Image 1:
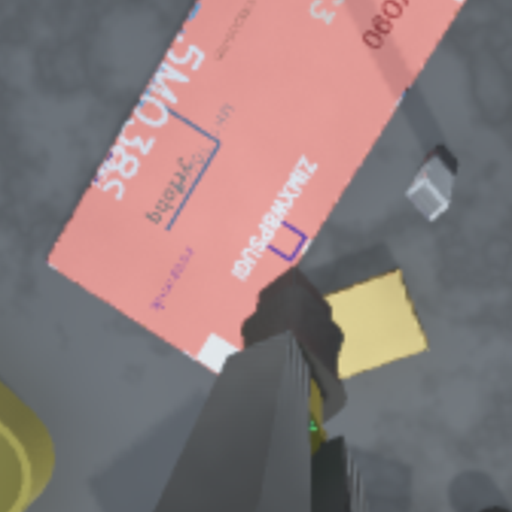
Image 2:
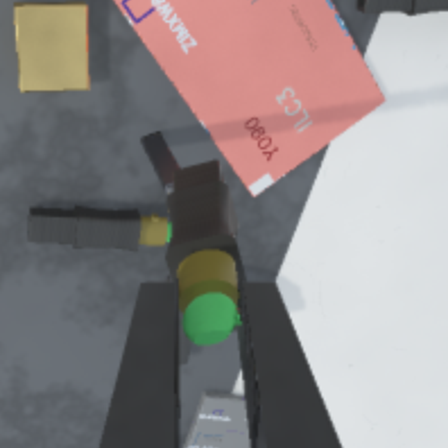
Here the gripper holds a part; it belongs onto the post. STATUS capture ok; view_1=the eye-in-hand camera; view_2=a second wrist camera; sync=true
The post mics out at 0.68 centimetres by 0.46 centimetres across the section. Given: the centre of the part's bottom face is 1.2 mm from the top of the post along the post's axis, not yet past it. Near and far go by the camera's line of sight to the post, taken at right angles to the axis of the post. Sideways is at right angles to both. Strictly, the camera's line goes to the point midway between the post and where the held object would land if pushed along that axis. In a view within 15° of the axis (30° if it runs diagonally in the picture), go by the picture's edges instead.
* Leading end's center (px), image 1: (295, 299)
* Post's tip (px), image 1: (427, 199)
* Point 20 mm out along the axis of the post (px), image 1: (422, 211)
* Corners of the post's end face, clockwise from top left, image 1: (410, 194), (424, 182), (444, 205), (430, 217)
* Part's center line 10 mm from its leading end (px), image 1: (293, 319)
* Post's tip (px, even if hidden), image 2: (227, 282)
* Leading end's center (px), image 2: (200, 180)
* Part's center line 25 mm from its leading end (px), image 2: (203, 230)
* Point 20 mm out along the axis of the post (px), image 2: (248, 322)
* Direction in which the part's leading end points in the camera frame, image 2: [0.00, -0.55, 0.84]
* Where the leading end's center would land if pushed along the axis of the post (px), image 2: (199, 179)
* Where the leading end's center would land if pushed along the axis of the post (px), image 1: (296, 298)
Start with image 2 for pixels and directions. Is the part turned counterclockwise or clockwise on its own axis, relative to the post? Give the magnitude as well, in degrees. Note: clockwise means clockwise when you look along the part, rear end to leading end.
2° clockwise
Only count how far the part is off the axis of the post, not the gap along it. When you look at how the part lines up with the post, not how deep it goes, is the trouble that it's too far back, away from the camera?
No
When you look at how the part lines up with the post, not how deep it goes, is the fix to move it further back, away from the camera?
Yes
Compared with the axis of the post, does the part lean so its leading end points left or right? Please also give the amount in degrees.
11° right
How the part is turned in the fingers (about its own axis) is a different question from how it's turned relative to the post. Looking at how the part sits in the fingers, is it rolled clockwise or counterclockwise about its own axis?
Counterclockwise
